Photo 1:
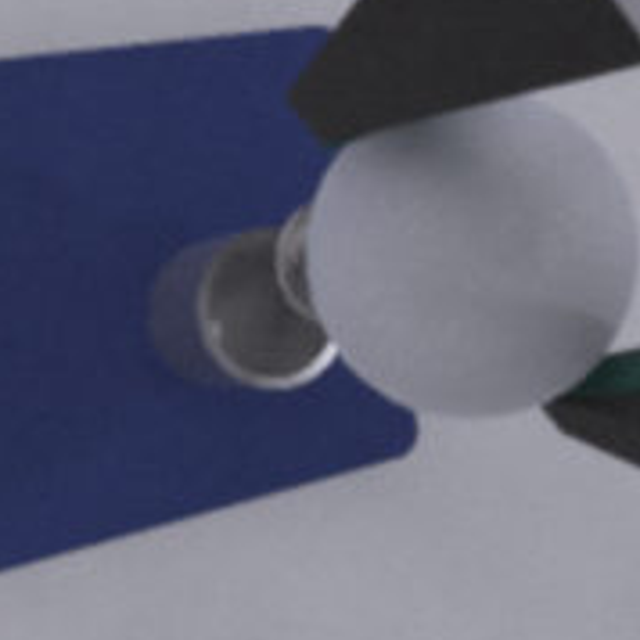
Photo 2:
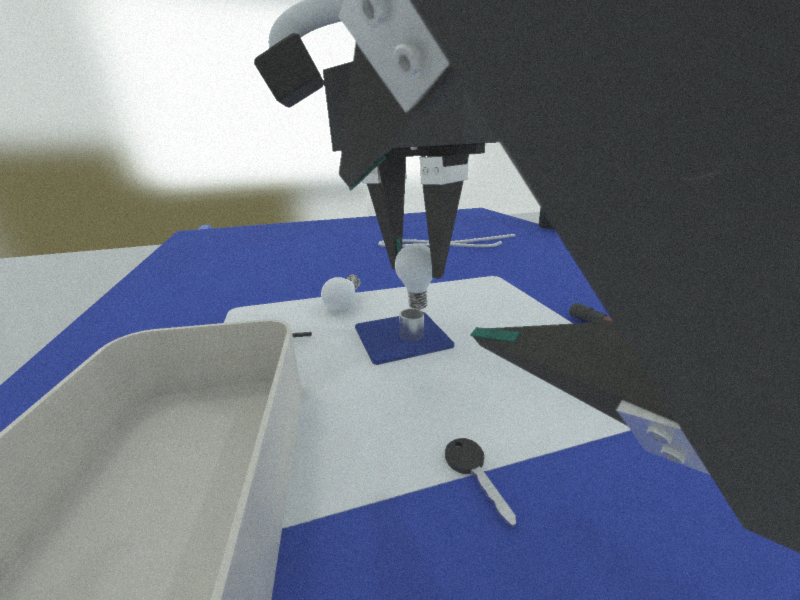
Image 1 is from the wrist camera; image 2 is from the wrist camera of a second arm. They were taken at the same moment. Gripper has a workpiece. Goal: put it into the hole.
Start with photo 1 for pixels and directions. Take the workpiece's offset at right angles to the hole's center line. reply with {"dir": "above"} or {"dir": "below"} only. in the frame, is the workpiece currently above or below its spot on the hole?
{"dir": "above"}
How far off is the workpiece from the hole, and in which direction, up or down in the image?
5 mm up
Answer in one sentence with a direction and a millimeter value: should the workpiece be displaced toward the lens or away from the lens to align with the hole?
It should be displaced 8 mm toward the lens.
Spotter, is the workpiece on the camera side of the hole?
No
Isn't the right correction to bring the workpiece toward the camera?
Yes
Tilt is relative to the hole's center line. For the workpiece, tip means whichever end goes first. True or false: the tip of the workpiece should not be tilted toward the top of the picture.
True
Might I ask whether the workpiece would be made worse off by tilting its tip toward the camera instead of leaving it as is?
No
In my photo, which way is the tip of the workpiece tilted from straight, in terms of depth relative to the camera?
Away from the camera
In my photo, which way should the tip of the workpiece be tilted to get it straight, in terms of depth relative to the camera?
Toward the camera
